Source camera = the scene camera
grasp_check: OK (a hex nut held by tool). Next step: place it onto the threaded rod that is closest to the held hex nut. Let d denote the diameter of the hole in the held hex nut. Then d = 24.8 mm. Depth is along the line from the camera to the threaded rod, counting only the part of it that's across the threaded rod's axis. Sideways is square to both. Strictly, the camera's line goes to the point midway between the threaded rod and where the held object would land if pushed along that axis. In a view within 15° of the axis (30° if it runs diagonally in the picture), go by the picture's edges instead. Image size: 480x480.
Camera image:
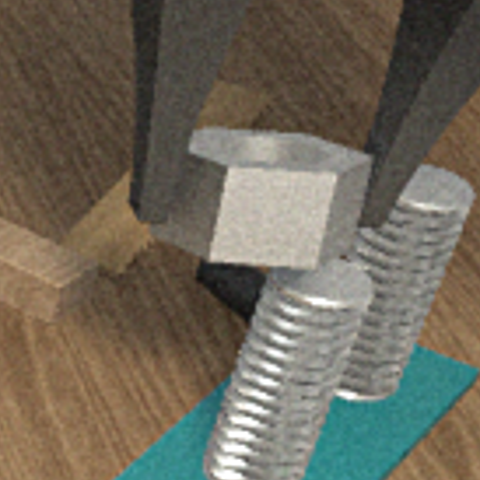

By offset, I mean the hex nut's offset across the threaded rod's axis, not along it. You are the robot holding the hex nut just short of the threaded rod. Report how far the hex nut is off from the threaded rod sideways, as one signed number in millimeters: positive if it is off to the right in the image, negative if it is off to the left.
-17.5 mm
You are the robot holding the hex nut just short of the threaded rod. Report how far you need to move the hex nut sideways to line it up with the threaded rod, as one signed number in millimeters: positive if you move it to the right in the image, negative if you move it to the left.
+17.5 mm
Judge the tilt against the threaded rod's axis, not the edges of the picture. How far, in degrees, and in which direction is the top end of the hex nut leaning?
6° to the left
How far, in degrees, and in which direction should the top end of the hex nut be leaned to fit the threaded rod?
6° to the right
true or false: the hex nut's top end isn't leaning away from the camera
false
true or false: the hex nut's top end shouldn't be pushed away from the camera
true
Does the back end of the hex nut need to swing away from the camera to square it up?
No
